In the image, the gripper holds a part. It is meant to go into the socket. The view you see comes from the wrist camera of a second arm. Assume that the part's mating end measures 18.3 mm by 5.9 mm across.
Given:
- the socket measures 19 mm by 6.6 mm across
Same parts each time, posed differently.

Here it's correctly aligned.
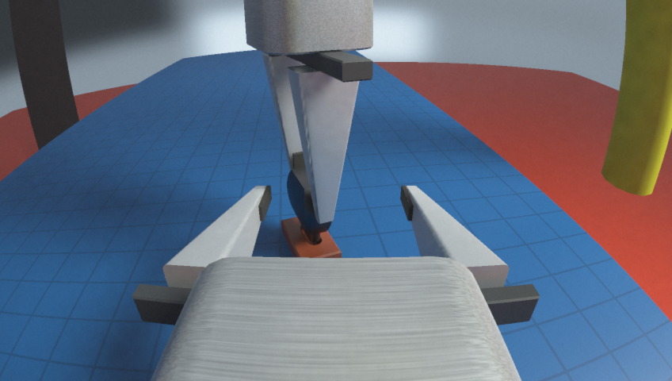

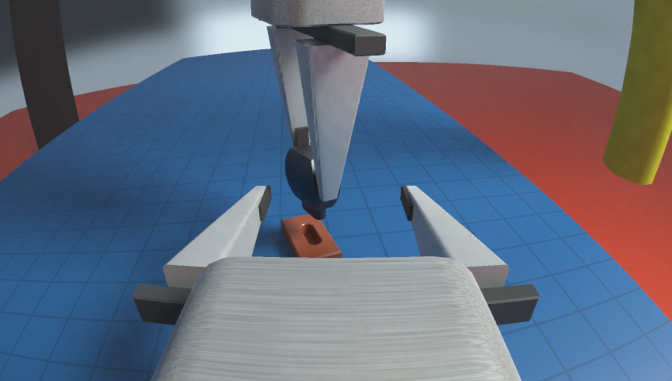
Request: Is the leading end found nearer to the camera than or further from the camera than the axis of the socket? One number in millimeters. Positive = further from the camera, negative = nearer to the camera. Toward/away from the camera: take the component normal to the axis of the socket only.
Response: 0.9

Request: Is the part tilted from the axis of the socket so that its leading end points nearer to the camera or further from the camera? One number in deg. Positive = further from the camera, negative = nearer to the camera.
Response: -4

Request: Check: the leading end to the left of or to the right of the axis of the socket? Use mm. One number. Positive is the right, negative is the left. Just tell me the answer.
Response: 2.3

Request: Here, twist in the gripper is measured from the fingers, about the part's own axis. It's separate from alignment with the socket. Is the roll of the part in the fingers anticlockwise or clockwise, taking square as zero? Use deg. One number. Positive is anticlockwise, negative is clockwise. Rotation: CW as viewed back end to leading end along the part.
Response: 10

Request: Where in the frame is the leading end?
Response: (313, 212)

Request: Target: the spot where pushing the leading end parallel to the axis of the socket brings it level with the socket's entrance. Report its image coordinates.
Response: (315, 232)

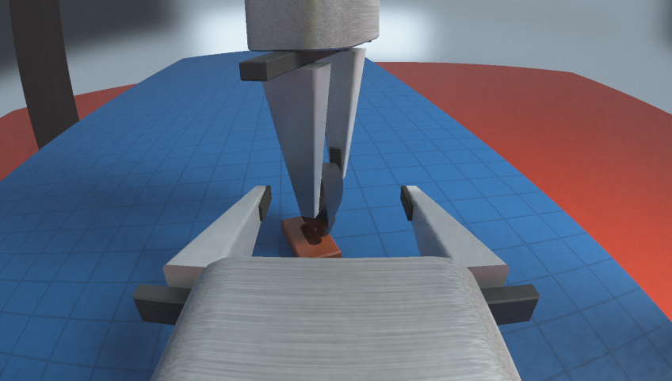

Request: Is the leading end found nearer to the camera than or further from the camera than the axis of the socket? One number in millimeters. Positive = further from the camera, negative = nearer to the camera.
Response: 3.1

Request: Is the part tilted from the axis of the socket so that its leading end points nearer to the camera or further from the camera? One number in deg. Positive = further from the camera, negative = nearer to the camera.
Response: -4

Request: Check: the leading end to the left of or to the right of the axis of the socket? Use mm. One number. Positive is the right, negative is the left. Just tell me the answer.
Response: 8.4

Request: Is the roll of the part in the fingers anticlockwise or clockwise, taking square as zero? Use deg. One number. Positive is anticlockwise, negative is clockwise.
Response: 5

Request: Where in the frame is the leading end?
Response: (326, 227)

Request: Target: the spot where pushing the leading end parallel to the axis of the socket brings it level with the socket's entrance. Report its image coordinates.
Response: (326, 229)

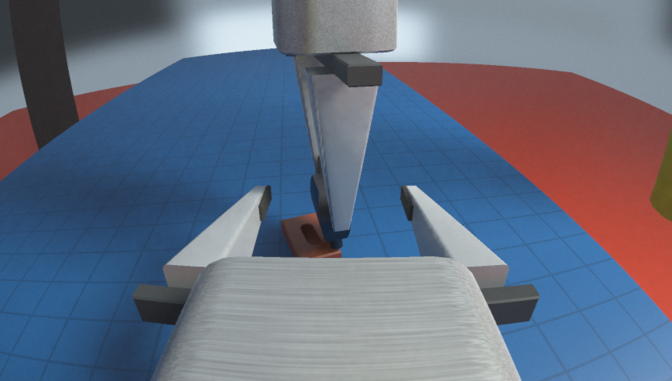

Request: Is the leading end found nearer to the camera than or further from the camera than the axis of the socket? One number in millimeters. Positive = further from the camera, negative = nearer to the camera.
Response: -7.7

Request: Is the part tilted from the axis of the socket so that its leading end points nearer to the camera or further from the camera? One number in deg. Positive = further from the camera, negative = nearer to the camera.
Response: -5

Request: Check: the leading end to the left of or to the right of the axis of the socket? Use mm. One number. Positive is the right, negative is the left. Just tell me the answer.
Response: 11.6

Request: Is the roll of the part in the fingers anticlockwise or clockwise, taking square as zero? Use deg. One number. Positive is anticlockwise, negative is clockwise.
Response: 0

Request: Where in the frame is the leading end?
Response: (334, 239)

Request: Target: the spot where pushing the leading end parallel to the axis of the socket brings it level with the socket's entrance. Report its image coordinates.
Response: (334, 241)

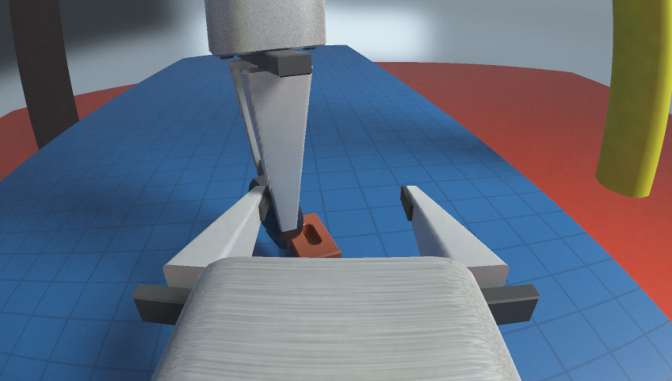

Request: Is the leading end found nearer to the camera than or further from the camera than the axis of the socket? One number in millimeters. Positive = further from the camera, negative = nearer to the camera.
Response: -2.8

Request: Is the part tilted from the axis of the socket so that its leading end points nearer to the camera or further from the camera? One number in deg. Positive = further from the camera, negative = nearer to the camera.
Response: 5

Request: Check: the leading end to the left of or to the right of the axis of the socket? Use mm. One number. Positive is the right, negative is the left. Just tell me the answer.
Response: -16.5

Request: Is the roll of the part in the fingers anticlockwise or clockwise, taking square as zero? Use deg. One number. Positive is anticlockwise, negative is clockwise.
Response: 14

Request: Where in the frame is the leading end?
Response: (277, 238)

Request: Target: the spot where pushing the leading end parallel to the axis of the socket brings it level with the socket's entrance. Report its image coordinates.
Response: (278, 240)

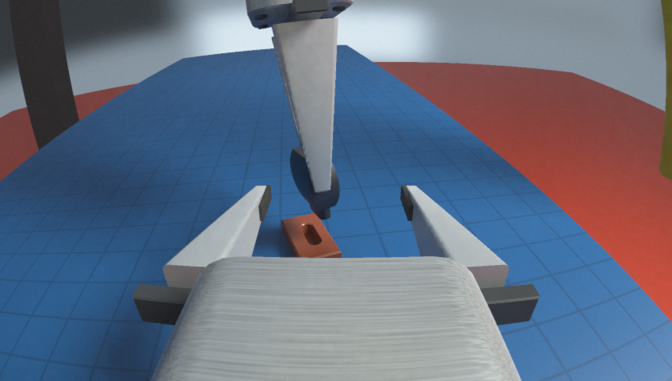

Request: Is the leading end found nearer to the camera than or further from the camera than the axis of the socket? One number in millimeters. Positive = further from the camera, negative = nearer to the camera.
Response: -1.4

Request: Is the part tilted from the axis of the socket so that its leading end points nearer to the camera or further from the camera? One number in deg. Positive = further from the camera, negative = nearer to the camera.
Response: -6

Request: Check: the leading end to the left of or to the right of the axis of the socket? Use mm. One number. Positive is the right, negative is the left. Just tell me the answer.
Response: 5.6

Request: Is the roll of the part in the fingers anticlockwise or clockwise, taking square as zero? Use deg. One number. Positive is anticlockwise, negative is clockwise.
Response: 12

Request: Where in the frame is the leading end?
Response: (320, 212)

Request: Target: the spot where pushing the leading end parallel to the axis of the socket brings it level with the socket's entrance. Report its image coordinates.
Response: (321, 234)

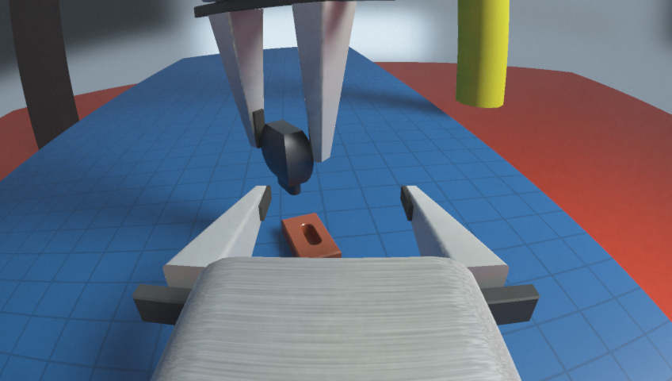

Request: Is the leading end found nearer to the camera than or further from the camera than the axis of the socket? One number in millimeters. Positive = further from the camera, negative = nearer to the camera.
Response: 7.4

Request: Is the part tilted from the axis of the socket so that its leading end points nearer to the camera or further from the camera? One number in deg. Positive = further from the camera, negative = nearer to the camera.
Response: -1

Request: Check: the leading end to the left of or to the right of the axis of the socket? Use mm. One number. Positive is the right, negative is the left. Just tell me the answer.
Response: -8.6

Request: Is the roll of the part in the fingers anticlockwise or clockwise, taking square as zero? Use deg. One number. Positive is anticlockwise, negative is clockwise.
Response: -24

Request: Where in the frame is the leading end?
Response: (289, 187)

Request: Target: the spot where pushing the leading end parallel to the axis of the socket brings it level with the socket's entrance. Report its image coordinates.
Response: (293, 226)

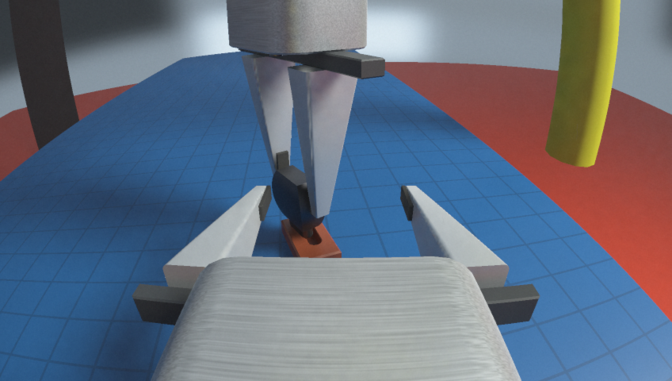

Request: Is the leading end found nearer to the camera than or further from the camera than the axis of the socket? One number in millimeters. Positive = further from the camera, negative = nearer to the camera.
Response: 3.8

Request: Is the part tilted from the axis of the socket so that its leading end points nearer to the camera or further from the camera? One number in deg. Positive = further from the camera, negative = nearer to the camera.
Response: 0

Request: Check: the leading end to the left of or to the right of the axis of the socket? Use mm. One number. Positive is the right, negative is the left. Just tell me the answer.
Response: -4.6

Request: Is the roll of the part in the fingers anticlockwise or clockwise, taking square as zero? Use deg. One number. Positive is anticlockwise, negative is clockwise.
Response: 0

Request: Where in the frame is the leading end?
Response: (301, 229)

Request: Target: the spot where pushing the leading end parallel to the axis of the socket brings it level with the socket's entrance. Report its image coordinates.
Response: (301, 230)
